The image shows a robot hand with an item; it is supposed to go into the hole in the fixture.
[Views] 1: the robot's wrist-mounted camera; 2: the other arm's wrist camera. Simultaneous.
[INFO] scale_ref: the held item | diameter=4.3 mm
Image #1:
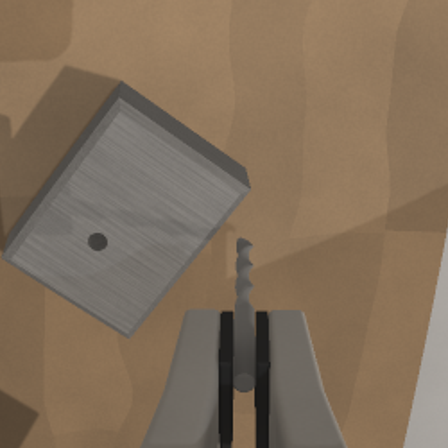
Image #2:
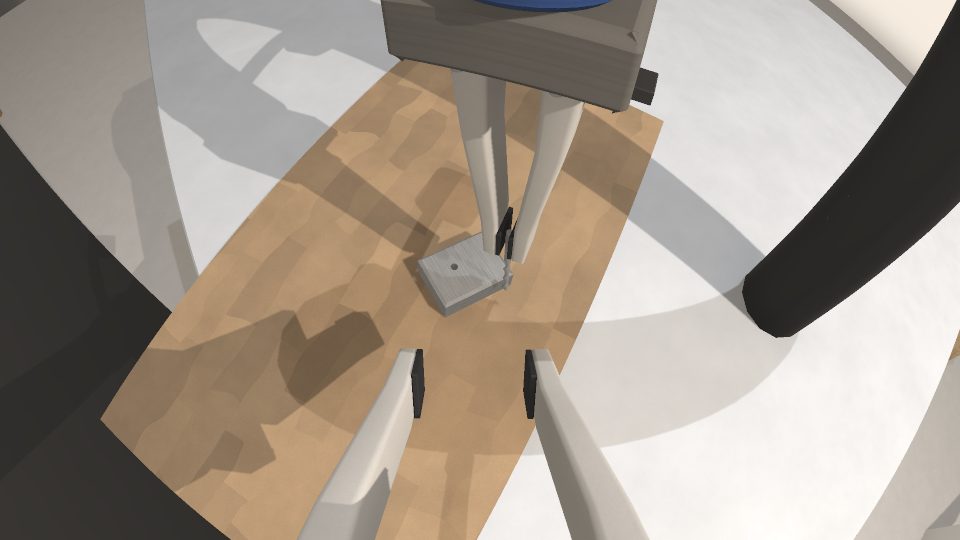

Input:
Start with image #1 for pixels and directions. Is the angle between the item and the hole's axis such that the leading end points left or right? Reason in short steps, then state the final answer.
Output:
Leading end at (244, 243)
50 mm back along its center line: (244, 347)
If it were straight, that would be at (266, 345)
The difference has a component of 21.6 px left
At about 5.02 px/mm, that's 21.6 / 5.02 = 4.3 mm
Its back end leans asin(4.3 / 50) = 5° that way, so its leading end points right
Final answer: Right
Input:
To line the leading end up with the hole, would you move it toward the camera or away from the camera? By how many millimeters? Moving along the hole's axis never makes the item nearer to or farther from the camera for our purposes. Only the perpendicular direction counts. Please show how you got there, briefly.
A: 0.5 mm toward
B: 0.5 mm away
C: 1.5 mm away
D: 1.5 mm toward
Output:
Image #1: leading end at (244, 243), hole at (97, 241)
Image #2: leading end at (504, 288), hole at (454, 266)
Let g be the gap along the axis, d the offset away from image #1's camera, and s the offset to the right in image #1
s ≈ 36.0 mm
In image #1 it looks -4.6 mm out along the axis: 0.41 g + 0.89 d - 0.17 s = -4.6
In image #2 it looks -11.5 mm out along the axis: 0.48 g - 0.82 d - 0.29 s = -11.5
Solving: g = 0.4 mm, d = 1.5 mm
Final answer: D
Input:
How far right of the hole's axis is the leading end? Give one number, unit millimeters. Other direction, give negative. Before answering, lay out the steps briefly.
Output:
Leading end at (244, 243), hole at (97, 241)
Gap along the axis ≈ 0.3 mm
Pushed straight in, it lands at (244, 242)
Its miss has a component of 147.3 px right
Scale that way ≈ 4.09 px/mm
Offset = 147.3 / 4.09 = 36.0 mm
Final answer: 36.0
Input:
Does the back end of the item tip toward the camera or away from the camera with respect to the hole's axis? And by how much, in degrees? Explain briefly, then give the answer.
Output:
Leading end at (244, 243)
50 mm back along its center line: (244, 347)
If it were straight, that would be at (266, 345)
The difference has a component of 0.8 px away from the camera
At about 4.31 px/mm, that's 0.8 / 4.31 = 0.2 mm
Its back end leans asin(0.2 / 50) = 0° that way
Final answer: 0 deg
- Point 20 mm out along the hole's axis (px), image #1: (92, 278)
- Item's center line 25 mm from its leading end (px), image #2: (506, 268)
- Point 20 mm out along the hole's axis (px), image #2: (455, 251)
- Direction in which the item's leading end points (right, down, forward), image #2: [0.00, 0.50, 0.86]
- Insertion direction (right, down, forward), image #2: [-0.08, 0.48, 0.88]
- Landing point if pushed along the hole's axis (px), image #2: (504, 288)
